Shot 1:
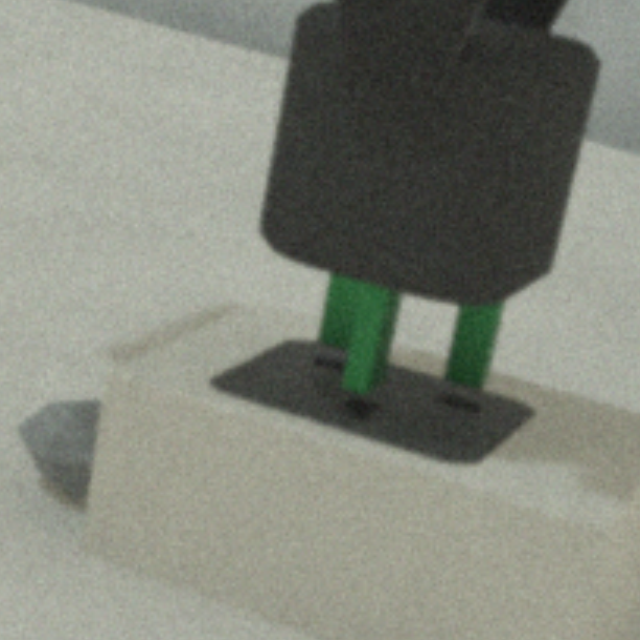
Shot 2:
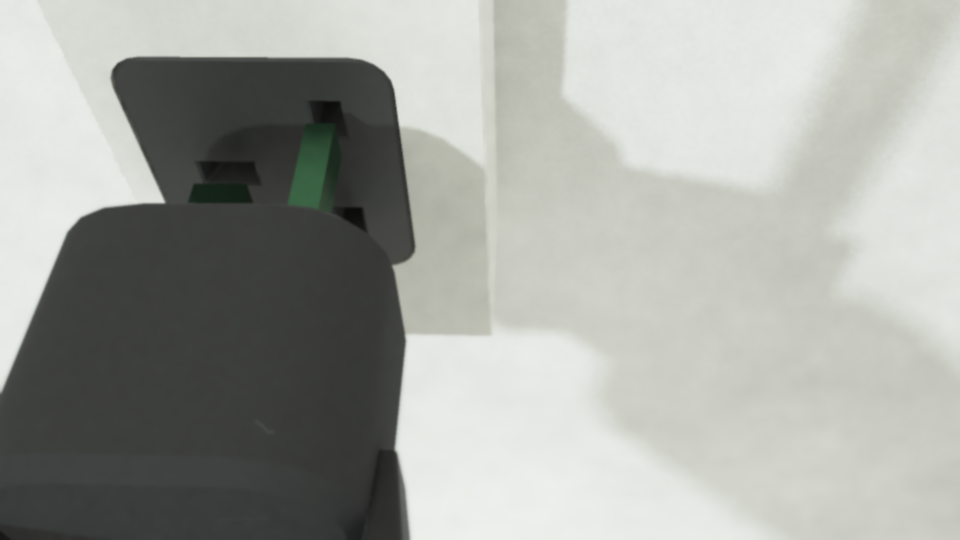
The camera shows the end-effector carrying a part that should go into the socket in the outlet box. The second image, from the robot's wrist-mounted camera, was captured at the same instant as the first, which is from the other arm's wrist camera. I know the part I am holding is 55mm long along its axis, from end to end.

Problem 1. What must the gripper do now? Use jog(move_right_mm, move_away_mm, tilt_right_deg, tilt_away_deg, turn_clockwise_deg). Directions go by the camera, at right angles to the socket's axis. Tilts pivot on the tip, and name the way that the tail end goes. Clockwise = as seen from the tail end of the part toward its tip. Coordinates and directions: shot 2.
jog(0.0, -0.1, 0, 0, 0)
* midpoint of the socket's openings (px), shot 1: [375, 396]
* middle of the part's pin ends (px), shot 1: [380, 377]
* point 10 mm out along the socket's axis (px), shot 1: [387, 336]
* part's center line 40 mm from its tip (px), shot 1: [432, 126]
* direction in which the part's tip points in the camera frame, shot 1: [-0.16, 0.93, 0.33]
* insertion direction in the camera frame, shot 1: [-0.15, 0.93, 0.34]
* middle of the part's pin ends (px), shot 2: [273, 190]
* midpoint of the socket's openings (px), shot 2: [277, 174]
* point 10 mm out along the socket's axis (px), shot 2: [265, 224]
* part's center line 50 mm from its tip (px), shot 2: [197, 510]
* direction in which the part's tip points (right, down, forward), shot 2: [0.04, -0.79, 0.61]
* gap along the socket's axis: 3 mm
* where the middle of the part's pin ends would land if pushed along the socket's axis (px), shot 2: [277, 174]
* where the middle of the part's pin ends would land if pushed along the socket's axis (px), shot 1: [375, 397]
